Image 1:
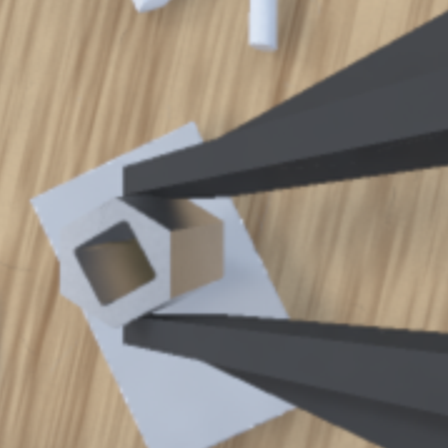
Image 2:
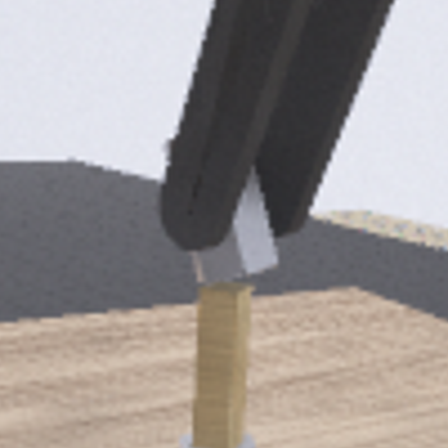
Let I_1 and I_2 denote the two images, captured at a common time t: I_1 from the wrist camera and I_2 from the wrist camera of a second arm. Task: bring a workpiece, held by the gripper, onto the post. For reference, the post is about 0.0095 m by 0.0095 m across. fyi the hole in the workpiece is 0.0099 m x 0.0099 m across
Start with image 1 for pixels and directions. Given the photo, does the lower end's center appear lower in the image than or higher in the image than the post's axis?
higher
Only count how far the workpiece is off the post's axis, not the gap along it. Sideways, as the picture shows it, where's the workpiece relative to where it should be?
Too far right
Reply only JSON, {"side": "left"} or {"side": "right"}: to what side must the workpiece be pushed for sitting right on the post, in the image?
{"side": "left"}
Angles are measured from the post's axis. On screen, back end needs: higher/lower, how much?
Higher, 7°
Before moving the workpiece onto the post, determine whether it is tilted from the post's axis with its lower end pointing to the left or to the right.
right
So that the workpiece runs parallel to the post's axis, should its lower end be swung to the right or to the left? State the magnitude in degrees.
left, 18°
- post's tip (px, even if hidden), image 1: [161, 255]
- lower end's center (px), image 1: [176, 248]
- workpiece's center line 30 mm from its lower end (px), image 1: [119, 262]
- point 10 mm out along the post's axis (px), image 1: [162, 253]
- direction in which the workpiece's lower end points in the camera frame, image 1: [0.37, -0.09, 0.93]
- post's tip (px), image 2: [226, 286]
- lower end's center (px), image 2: [238, 274]
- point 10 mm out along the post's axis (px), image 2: [228, 243]
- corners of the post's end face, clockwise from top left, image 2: [198, 288], [214, 280], [253, 285], [238, 293]
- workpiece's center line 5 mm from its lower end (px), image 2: [232, 252]
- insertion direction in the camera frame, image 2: [-0.08, 0.98, 0.16]
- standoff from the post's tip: 3 mm
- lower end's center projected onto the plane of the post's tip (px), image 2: [237, 288]
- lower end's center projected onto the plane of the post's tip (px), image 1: [176, 249]
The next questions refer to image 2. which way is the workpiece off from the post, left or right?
right
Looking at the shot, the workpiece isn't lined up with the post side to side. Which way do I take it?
Left
